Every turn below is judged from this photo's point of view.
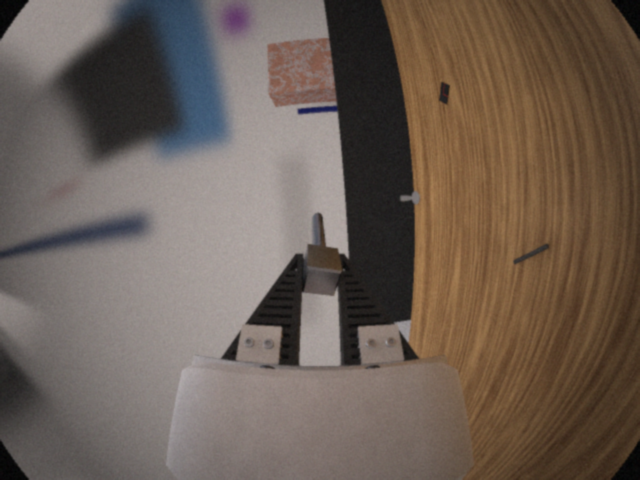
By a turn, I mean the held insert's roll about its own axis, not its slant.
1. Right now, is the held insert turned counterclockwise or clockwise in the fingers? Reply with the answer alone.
clockwise
